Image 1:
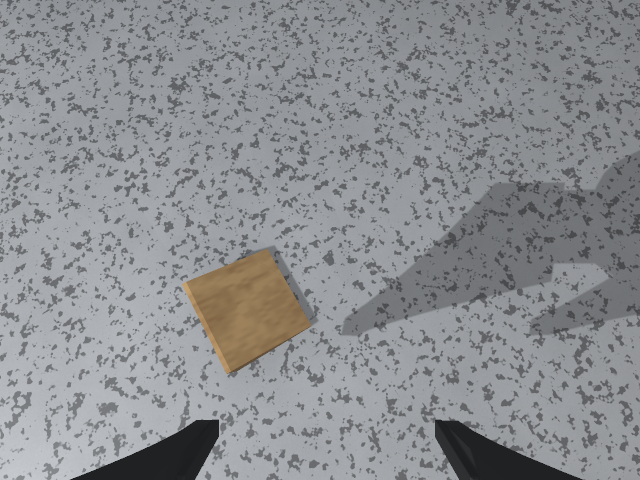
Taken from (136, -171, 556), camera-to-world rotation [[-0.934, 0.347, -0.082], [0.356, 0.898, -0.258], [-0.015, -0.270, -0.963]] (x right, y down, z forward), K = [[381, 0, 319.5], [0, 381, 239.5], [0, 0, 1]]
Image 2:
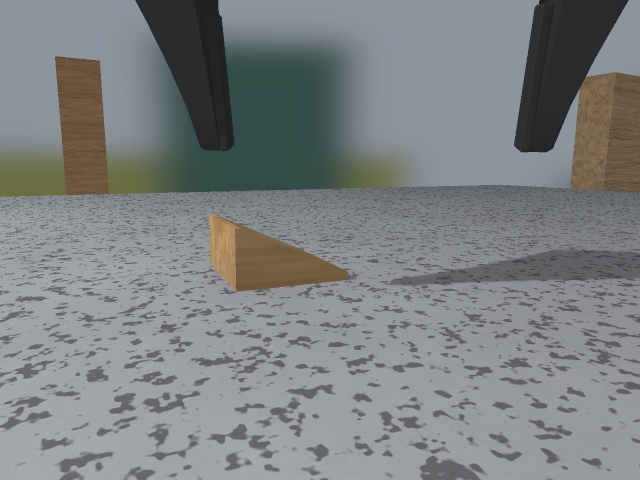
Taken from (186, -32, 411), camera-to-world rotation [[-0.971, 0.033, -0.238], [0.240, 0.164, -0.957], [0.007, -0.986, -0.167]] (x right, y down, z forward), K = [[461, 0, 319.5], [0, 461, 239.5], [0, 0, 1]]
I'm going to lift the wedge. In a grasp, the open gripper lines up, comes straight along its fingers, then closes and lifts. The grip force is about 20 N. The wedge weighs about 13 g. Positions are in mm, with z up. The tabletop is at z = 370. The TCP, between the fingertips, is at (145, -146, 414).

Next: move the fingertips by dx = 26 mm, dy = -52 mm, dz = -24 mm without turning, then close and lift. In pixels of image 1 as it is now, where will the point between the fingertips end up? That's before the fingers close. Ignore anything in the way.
(226, 314)

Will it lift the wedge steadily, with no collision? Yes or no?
No

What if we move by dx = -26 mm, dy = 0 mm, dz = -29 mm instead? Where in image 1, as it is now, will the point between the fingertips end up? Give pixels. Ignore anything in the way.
(385, 389)

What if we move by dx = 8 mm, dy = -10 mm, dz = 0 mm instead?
(295, 407)

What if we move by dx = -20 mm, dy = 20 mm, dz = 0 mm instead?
(405, 467)

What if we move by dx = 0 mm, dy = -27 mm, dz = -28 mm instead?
(303, 350)

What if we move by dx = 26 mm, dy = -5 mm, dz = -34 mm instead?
(263, 423)
